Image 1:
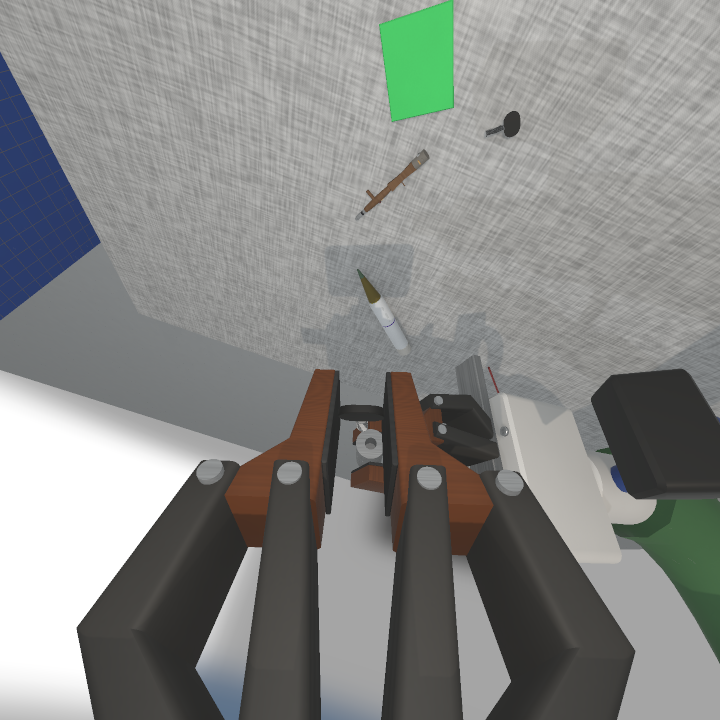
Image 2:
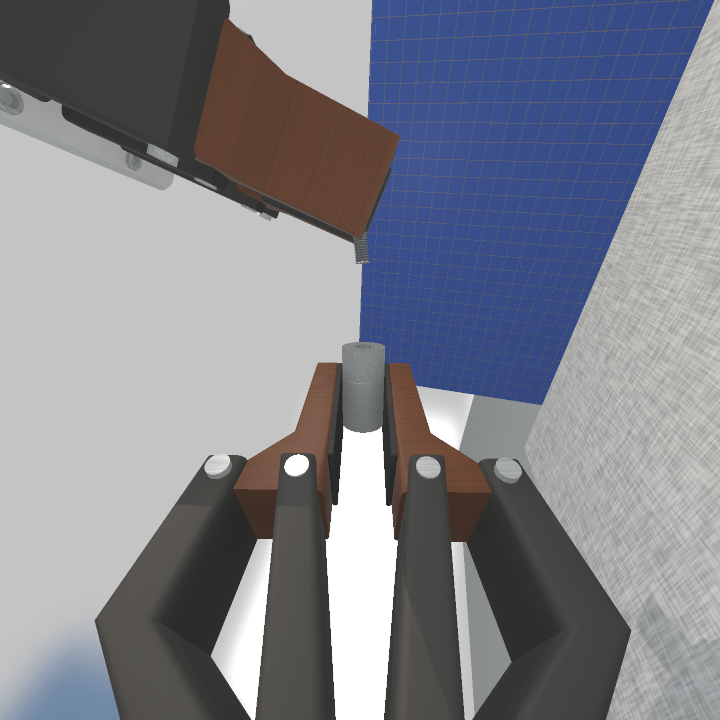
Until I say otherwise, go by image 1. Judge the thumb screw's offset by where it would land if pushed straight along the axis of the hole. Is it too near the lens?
Yes

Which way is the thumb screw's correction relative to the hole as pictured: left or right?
Right

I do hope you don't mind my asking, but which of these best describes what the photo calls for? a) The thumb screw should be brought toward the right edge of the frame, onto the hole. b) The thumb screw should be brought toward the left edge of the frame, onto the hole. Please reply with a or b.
a

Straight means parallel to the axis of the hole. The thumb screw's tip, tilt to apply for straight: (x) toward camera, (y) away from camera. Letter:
x

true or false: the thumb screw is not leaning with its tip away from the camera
false
